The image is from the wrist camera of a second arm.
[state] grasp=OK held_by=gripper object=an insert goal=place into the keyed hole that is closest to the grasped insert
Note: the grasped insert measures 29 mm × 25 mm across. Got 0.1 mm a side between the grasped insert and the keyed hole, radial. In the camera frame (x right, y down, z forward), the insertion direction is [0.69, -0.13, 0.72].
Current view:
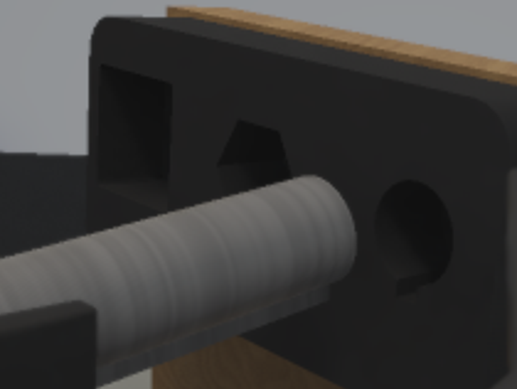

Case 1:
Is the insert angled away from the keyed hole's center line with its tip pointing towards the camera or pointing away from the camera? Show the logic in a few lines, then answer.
If it were straight, the insert would be seen about 49° from end-on
It's seen about 52° from end-on
Its rear end leans 52 - 49 = 3° away from the camera, so its tip points towards the camera
So: towards

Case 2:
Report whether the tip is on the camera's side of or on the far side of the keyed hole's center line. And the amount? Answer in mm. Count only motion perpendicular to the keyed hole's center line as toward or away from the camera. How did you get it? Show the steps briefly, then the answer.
Tip at (318, 229), keyed hole at (412, 233)
Gap along the axis ≈ 19.6 mm
Pushed straight in, it lands at (379, 219)
Its miss has a component of 30.4 px away from the camera
Scale that way ≈ 3.01 px/mm
Offset = 30.4 / 3.01 = 10.1 mm
So: far side, 10.1 mm

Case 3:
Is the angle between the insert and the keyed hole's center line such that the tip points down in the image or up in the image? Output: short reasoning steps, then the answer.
Tip at (318, 229)
50 mm back along its center line: (126, 290)
If it were straight, that would be at (127, 260)
The difference has a component of 29.6 px down in the image
At about 5.12 px/mm, that's 29.6 / 5.12 = 5.8 mm
Its rear end leans asin(5.8 / 50) = 7° that way, so its tip points up in the image
So: up

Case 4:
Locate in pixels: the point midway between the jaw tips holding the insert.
(40, 321)

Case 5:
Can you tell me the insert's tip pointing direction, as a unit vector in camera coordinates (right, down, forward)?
[0.70, -0.25, 0.67]
